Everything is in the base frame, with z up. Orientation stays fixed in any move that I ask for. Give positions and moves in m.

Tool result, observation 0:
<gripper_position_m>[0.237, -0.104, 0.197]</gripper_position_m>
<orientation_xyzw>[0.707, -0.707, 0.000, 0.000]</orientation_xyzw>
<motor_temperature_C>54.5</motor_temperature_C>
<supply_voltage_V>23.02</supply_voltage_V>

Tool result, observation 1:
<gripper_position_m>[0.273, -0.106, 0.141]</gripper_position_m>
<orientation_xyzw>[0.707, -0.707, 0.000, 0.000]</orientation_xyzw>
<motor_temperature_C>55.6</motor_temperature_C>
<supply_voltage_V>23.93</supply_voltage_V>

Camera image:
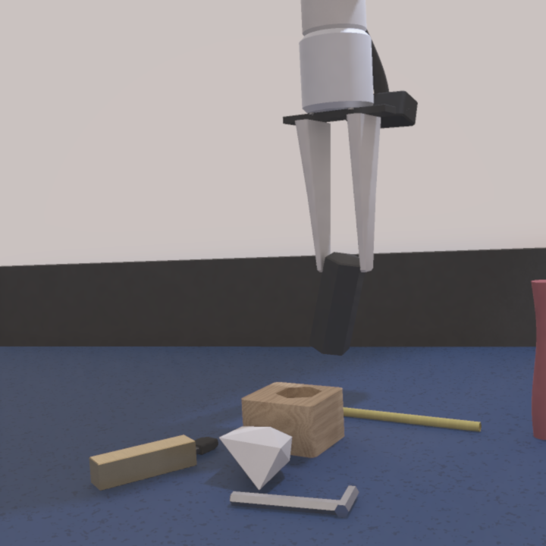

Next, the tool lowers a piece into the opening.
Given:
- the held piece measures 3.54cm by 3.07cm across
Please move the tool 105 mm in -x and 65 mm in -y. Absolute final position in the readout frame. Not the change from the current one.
[0.168, -0.171, 0.141]

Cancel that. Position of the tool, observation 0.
[0.237, -0.104, 0.197]
